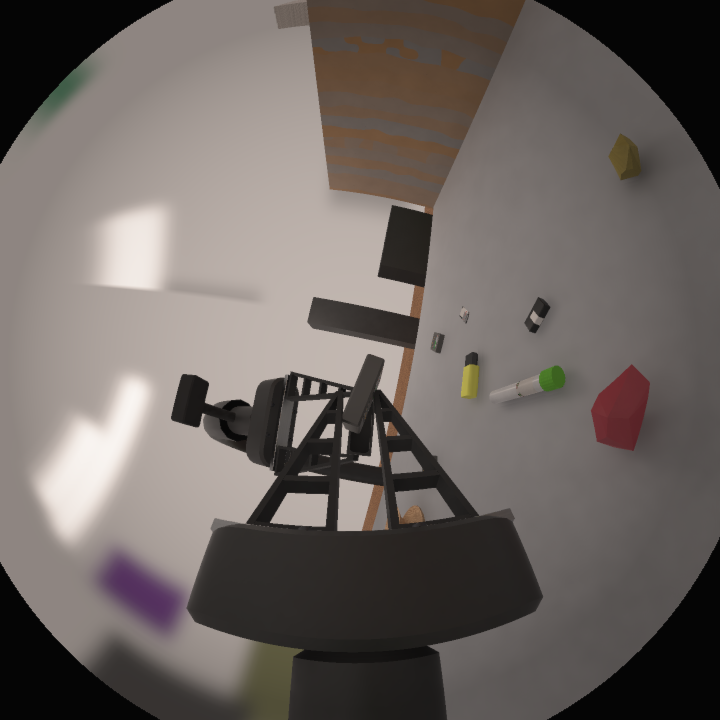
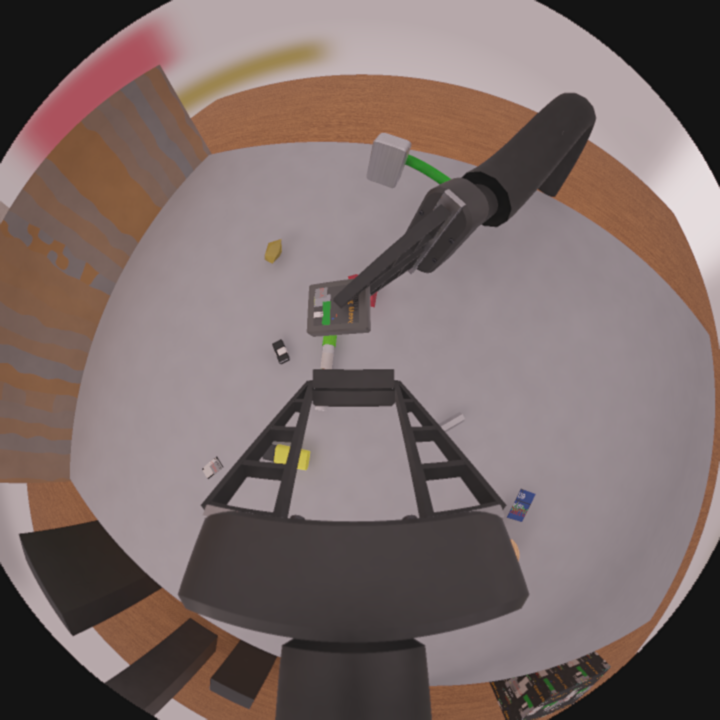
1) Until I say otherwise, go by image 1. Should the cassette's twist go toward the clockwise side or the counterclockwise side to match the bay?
counterclockwise
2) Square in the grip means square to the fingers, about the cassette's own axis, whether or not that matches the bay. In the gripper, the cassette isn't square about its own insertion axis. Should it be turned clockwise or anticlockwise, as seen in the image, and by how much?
anticlockwise, 23°
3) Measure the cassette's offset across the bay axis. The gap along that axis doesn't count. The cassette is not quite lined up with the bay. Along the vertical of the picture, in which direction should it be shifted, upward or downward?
Downward
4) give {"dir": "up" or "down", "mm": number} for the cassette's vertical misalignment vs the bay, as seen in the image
{"dir": "up", "mm": 11}
